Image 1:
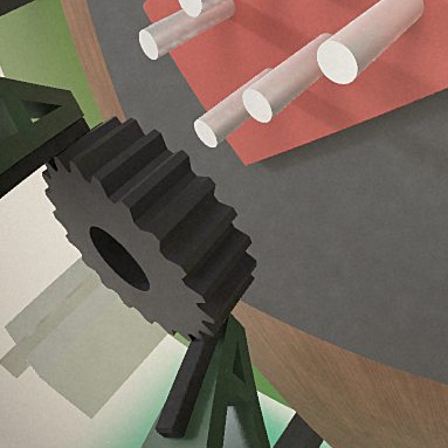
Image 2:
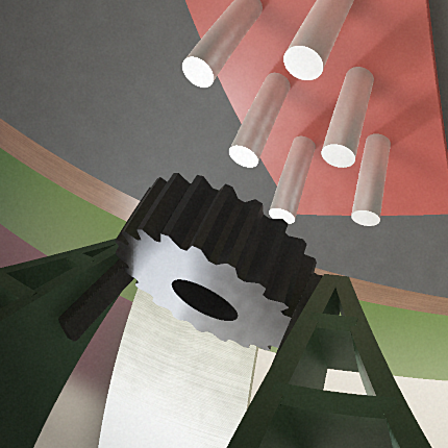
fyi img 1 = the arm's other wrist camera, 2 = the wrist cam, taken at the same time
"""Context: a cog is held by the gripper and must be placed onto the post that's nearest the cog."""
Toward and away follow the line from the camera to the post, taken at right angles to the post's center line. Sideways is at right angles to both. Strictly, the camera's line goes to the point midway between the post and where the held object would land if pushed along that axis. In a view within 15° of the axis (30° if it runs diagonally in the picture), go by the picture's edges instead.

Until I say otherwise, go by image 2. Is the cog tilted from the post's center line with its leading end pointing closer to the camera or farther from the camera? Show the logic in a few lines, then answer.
Leading end at (227, 245)
10 mm back along its center line: (209, 288)
If it were straight, that would be at (213, 292)
The difference has a component of 1.8 px closer to the camera
At about 1.43 px/mm, that's 1.8 / 1.43 = 1.3 mm
Its rear end leans asin(1.3 / 10) = 7° that way, so its leading end points farther from the camera
Answer: farther

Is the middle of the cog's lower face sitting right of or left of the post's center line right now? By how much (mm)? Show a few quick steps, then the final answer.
Leading end at (227, 245), post at (303, 63)
Gap along the axis ≈ 58.7 mm
Pushed straight on, it lands at (302, 61)
Its miss has a component of 1.4 px left
Scale that way ≈ 3.41 px/mm
Offset = 1.4 / 3.41 = 0.4 mm
Answer: left, 0.4 mm

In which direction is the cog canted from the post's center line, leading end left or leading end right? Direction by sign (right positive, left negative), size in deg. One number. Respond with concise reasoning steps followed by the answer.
Leading end at (227, 245)
10 mm back along its center line: (209, 288)
If it were straight, that would be at (213, 292)
The difference has a component of 4.9 px left
At about 5.49 px/mm, that's 4.9 / 5.49 = 0.9 mm
Its rear end leans asin(0.9 / 10) = 5° that way, so its leading end points right
Answer: 5
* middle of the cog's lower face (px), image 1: (166, 212)
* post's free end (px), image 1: (336, 62)
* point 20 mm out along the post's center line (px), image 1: (289, 102)
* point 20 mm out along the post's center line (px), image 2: (281, 111)
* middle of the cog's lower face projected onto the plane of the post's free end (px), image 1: (338, 62)
